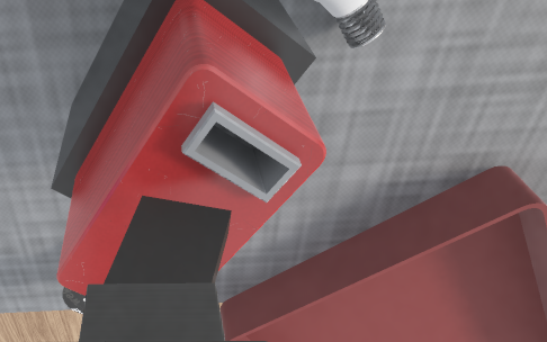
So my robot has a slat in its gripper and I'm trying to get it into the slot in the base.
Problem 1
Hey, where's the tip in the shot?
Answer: [185, 214]
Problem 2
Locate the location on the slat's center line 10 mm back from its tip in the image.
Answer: [174, 247]
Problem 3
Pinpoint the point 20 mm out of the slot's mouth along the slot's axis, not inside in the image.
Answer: [257, 216]
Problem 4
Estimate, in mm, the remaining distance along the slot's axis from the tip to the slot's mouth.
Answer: 5.9 mm
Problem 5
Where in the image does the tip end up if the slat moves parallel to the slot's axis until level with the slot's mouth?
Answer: [184, 199]
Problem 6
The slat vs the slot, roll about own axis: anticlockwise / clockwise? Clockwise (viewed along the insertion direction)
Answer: anticlockwise
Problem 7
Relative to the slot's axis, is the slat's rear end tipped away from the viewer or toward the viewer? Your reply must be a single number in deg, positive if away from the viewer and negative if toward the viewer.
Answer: 4
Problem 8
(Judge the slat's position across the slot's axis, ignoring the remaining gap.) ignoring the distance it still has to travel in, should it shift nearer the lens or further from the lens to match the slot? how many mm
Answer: nearer the lens, 6.3 mm
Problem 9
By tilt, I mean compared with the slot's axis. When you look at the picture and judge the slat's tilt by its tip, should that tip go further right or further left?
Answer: The tip should go further left.
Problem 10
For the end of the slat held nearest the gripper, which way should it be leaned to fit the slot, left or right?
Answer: right
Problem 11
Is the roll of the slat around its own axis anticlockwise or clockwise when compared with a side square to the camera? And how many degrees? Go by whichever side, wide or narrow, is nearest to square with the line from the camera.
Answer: 13° anticlockwise
